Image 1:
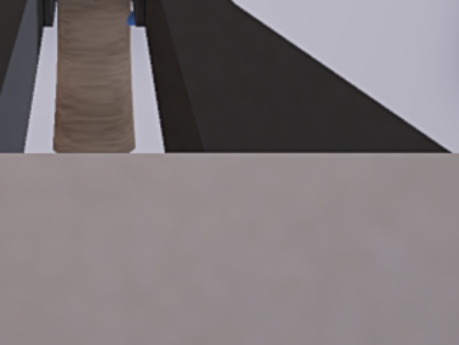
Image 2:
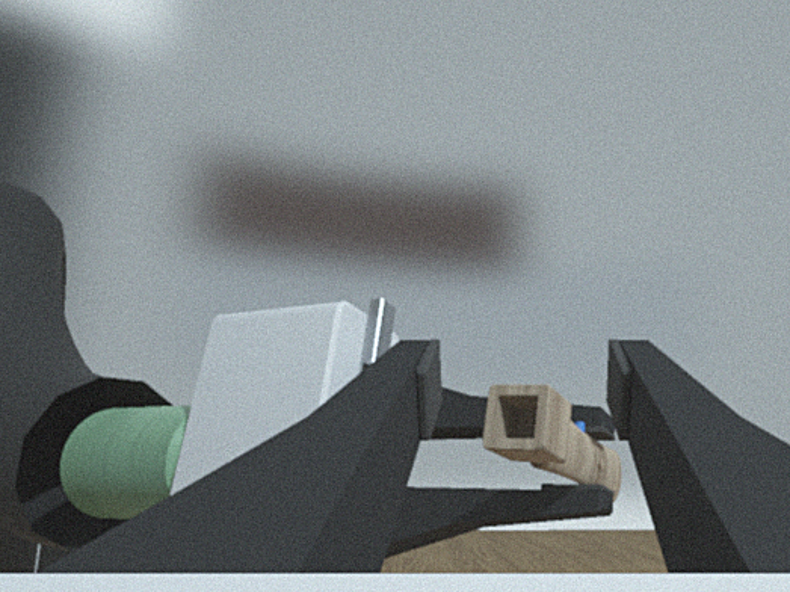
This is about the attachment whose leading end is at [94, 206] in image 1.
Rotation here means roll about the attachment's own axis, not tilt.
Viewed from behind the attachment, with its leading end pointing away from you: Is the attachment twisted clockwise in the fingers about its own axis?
no

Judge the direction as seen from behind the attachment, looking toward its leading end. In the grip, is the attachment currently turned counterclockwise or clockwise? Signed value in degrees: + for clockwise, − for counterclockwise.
-2

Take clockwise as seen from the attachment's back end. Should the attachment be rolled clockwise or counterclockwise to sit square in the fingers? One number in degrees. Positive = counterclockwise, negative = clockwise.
-2

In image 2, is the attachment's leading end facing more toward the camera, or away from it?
toward
